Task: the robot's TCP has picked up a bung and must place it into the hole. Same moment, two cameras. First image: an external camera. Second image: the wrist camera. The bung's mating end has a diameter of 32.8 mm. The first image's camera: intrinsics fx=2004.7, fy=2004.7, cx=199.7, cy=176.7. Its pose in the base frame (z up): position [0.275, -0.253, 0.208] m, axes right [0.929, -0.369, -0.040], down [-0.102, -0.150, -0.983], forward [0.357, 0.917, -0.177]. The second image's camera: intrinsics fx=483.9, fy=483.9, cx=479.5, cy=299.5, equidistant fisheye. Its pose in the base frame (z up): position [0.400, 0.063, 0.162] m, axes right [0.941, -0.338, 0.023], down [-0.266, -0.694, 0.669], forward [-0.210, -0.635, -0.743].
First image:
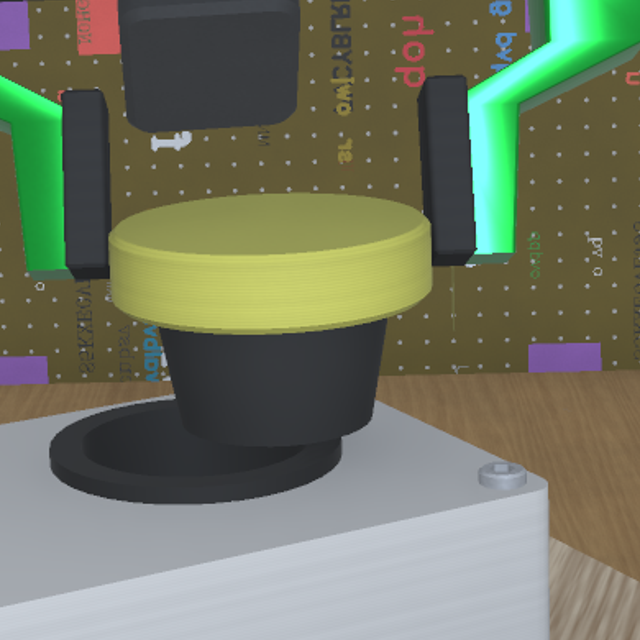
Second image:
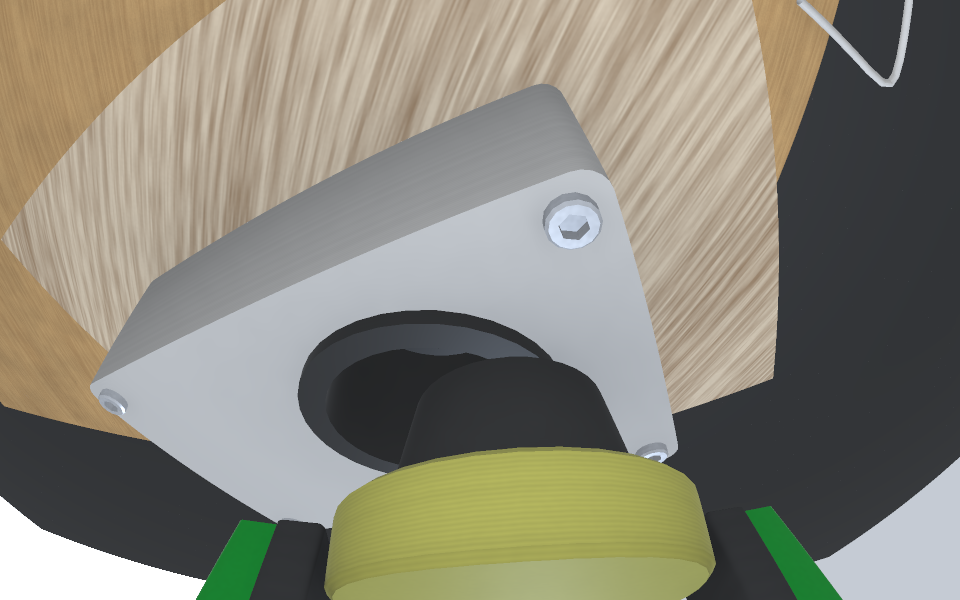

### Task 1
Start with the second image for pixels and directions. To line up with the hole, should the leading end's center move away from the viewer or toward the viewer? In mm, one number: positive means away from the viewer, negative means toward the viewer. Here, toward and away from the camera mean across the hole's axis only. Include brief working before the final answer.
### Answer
The second image: leading end at (510, 418), hole at (431, 419)
The first image: leading end at (276, 417), hole at (195, 439)
Let g be the gap along the axis, d the offset away from the second image's camera, and s the offset to the right in the second image
s ≈ 12.0 mm
In the second image it looks -0.7 mm out along the axis: 0.83 g + 0.55 d - 0.05 s = -0.7
In the first image it looks 2.7 mm out along the axis: 0.95 g - 0.3 d = 2.7
Solving: g = 1.9 mm, d = -3.0 mm
=> +3.0
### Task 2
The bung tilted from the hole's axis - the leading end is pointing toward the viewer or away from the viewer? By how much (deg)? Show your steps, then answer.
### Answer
If it were straight, the bung would be seen about 56° from end-on
It's seen about 56° from end-on
Its tail end leans 56 - 56 = 0°
=> 0°
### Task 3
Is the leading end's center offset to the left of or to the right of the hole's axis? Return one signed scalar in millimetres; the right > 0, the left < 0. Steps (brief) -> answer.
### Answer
Leading end at (510, 418), hole at (431, 419)
Gap along the axis ≈ 1.9 mm
Pushed straight in, it lands at (509, 407)
Its miss has a component of 78.5 px to the right
Scale that way ≈ 6.56 px/mm
Offset = 78.5 / 6.56 = 12.0 mm
=> +12.0
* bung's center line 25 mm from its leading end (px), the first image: (269, 248)
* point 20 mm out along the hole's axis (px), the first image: (189, 304)
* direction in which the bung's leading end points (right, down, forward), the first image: [0.05, 0.98, 0.17]
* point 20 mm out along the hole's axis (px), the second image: (426, 541)
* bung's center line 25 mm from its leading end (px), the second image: (520, 582)
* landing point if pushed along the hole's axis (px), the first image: (277, 429)
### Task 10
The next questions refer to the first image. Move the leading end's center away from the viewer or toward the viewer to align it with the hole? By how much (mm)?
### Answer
toward, 3.2 mm
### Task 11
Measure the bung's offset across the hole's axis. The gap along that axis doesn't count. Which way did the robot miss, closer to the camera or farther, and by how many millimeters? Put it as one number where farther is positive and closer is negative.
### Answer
+3.2 mm
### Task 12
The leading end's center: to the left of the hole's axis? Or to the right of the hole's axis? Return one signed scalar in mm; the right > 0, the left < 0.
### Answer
+11.9
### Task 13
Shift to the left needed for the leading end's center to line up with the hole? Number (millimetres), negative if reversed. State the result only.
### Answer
+11.9
